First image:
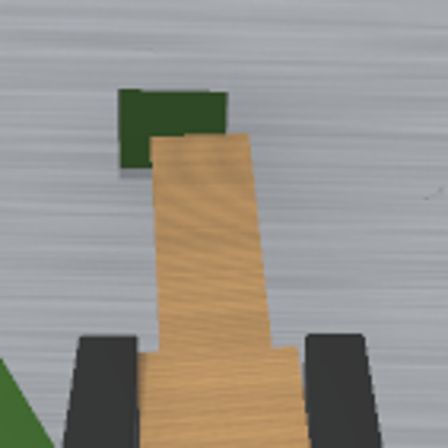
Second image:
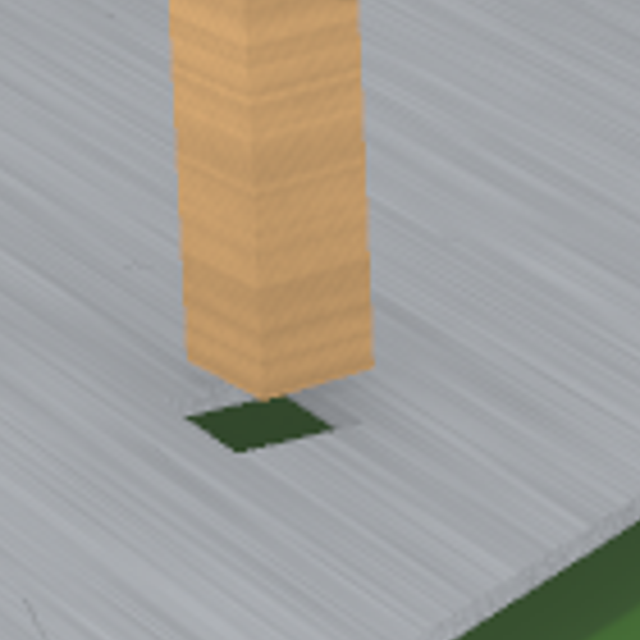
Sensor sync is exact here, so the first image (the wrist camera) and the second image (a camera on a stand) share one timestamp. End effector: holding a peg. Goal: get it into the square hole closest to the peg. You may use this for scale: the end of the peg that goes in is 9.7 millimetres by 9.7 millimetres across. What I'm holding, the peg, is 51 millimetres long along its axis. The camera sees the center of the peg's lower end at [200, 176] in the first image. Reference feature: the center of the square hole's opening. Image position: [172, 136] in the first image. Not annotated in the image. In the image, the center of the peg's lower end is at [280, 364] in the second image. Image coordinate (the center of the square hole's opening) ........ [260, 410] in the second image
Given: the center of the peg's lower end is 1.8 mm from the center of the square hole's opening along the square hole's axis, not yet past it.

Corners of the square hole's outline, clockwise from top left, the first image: [118, 89], [228, 91], [224, 181], [118, 178]
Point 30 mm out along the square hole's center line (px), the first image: [167, 331]
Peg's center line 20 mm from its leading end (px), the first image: [209, 298]
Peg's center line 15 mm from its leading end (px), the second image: [270, 170]
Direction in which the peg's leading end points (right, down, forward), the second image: [0.07, 0.96, 0.25]
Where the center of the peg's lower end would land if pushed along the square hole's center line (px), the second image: [279, 386]
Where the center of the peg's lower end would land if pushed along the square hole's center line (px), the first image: [200, 165]
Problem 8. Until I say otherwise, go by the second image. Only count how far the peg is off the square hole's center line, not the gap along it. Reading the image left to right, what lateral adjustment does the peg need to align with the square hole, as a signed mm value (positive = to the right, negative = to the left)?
-1.4 mm
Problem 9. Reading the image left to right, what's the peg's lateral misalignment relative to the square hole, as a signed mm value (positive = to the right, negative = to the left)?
+1.4 mm
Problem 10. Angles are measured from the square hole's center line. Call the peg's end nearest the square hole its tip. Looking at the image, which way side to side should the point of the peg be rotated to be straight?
Left
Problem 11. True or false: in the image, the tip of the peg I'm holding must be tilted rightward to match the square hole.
False
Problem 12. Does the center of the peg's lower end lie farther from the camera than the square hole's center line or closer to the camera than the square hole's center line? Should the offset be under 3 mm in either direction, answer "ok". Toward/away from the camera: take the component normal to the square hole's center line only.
Farther
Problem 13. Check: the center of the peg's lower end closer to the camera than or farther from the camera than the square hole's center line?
Farther
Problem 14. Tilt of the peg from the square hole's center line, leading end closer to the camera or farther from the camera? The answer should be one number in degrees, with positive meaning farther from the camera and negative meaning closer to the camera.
-1
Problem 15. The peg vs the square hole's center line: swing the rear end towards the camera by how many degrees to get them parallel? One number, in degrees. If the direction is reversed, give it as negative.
1
